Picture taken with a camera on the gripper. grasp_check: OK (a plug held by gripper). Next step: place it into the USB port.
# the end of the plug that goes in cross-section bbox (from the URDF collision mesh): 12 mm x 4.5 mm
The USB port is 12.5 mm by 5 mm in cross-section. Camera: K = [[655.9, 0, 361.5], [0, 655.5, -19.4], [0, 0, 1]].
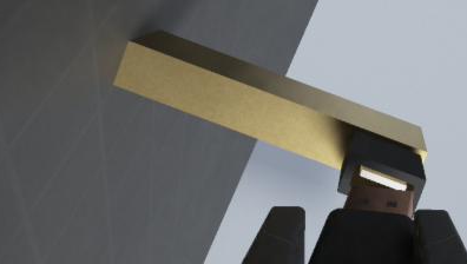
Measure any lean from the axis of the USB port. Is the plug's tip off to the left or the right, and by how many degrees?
The right, 9.0°
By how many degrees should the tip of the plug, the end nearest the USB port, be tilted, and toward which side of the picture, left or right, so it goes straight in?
9.0° to the left
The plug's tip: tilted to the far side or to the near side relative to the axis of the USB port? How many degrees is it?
Near side, 8.7°
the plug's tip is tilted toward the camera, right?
yes
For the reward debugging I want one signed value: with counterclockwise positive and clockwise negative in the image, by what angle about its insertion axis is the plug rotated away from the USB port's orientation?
19.1°
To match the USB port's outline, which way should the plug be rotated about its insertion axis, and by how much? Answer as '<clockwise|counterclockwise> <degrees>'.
clockwise 19.1
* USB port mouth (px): [381, 186]
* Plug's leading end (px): [381, 198]
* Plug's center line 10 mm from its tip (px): [373, 227]
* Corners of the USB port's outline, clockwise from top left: [357, 164], [415, 185], [406, 208], [348, 186]
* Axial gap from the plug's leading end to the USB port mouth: 6.3 mm
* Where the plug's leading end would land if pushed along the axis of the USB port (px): [381, 186]
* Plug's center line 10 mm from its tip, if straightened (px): [382, 219]
